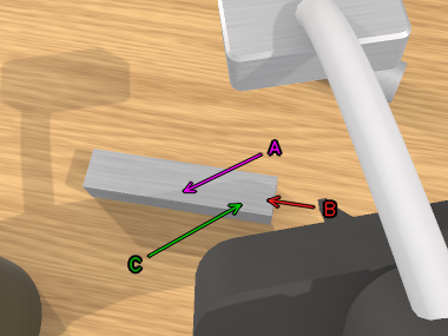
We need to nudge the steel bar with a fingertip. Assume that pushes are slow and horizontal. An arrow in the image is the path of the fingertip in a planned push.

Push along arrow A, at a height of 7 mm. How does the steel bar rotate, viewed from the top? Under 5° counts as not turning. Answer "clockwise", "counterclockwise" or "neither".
clockwise
